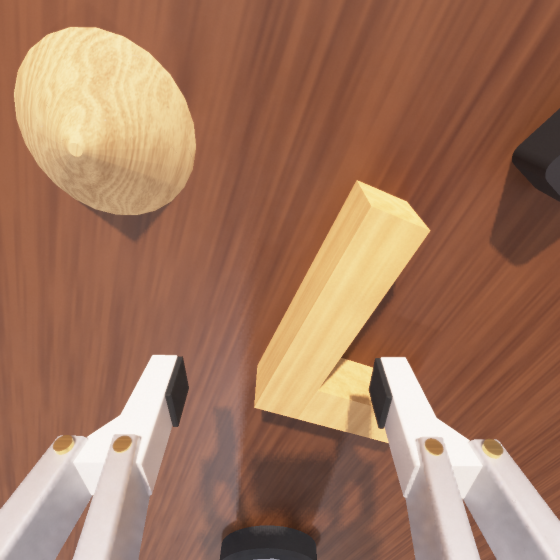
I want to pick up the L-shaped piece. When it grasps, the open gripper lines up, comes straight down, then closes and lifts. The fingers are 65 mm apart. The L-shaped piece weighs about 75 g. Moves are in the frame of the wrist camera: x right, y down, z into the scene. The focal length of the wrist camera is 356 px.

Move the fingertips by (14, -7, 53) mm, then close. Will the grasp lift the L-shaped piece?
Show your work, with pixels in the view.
Open fingertips: (242, 330) and (372, 331)
Their height above the table: 9 mm
Way in: clear.
The fingers overlap it by 20 mm from their tips.
Width at the pads: 31 mm
Once gripped, the pads press on it head-on.
Weight: about 75 g
Center of mass: (338, 348), 16 mm horizontally from the middle of where it's gripped
The pads can hold that.
Answer: Yes
